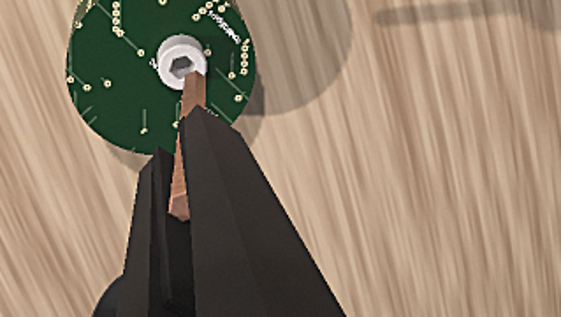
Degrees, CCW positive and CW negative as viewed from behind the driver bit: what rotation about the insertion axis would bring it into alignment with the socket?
-8°
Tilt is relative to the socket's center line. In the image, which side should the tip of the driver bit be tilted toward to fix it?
Left
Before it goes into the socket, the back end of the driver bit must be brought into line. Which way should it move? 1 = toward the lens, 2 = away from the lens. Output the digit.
2
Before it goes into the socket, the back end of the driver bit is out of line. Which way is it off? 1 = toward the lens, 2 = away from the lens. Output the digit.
1
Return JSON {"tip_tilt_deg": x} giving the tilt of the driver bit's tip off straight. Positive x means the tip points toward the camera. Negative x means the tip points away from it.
{"tip_tilt_deg": -7}
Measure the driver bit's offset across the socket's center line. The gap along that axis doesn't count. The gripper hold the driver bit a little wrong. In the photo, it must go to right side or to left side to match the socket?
Left side
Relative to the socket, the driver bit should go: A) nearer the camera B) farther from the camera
B
